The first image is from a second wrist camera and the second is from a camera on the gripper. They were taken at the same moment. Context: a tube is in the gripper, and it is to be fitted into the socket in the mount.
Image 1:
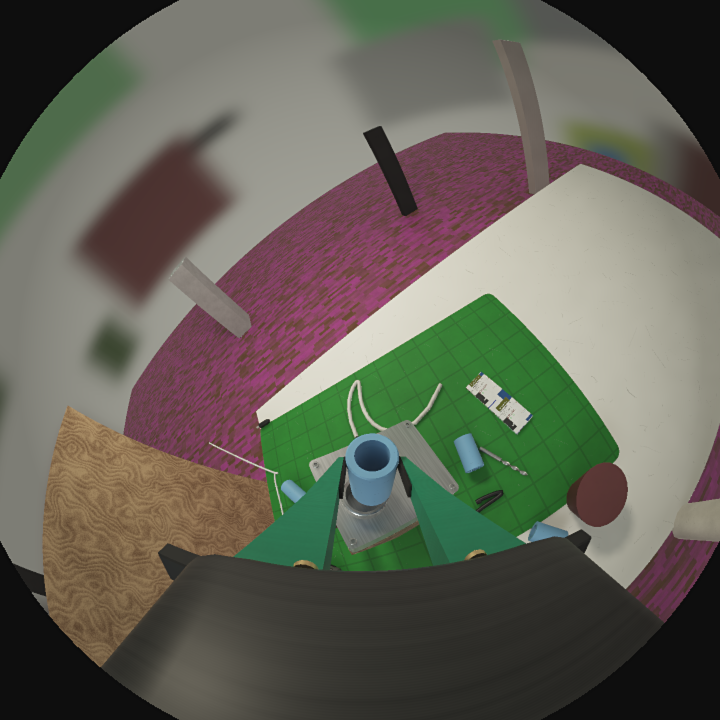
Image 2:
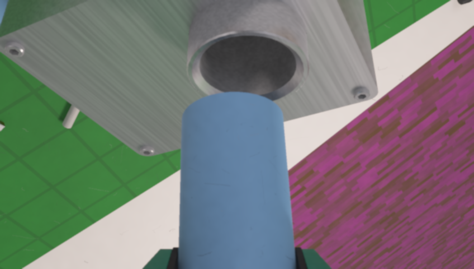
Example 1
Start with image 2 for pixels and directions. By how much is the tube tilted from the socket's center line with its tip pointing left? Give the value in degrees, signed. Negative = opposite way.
2
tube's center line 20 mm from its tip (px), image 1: x=371, y=475
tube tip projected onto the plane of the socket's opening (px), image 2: x=233, y=73
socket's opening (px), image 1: x=364, y=493
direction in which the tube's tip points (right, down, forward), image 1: [0.03, 0.75, 0.66]
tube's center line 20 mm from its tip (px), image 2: x=234, y=188
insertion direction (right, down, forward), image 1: [0.00, 0.73, 0.68]
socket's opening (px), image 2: x=247, y=73
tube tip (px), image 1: x=371, y=486
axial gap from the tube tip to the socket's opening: 1.61 cm
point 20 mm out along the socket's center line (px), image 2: x=248, y=133
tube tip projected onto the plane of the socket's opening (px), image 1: x=370, y=493
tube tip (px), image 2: x=232, y=120
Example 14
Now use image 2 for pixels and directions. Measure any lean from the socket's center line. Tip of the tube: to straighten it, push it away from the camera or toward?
Away
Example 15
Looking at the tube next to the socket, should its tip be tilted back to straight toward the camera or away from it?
Its tip should be tilted back away from the camera.
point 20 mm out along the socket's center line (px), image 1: x=365, y=484
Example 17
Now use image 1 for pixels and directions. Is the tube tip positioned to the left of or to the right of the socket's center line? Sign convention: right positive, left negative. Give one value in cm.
0.42
